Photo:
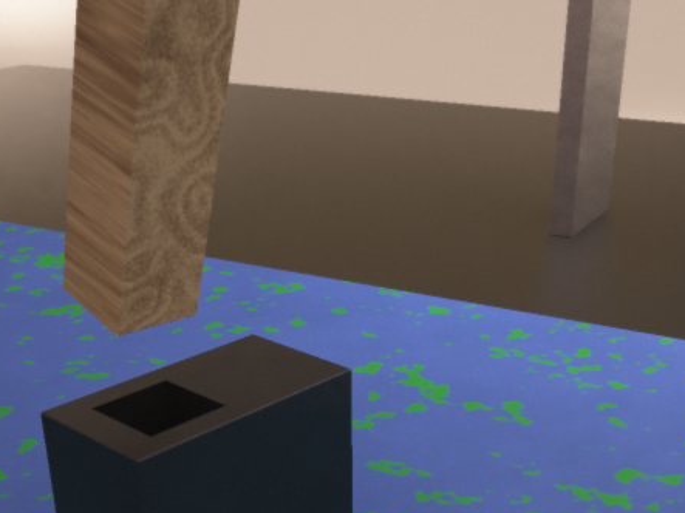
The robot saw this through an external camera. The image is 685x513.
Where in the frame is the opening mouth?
[158, 407]
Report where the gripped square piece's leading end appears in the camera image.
[130, 303]
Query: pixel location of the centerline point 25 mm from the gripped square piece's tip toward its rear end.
[139, 199]
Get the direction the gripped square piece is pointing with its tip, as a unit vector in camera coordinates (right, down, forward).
[-0.21, 0.77, 0.60]
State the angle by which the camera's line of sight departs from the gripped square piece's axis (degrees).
59
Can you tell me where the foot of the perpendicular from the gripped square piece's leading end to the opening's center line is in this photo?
[149, 315]
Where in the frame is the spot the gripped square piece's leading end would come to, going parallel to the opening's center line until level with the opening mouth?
[139, 393]
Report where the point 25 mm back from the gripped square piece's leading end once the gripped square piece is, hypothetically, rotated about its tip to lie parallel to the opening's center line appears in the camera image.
[118, 190]
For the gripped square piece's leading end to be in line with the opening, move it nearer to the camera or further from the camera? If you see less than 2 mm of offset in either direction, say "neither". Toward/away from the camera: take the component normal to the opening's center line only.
nearer
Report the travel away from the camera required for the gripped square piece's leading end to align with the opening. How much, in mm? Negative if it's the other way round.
-8.4
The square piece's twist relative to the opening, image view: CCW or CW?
CW
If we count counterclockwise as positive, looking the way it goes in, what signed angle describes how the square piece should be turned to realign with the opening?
3°
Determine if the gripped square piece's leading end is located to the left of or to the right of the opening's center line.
left
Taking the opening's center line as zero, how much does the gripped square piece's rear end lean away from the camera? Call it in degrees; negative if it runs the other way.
-12
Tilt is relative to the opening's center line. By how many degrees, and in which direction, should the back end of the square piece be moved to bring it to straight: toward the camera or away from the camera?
12°, away from the camera
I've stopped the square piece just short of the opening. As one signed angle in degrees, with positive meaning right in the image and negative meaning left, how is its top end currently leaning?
10°
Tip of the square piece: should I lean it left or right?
Right.
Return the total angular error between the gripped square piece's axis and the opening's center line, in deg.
16
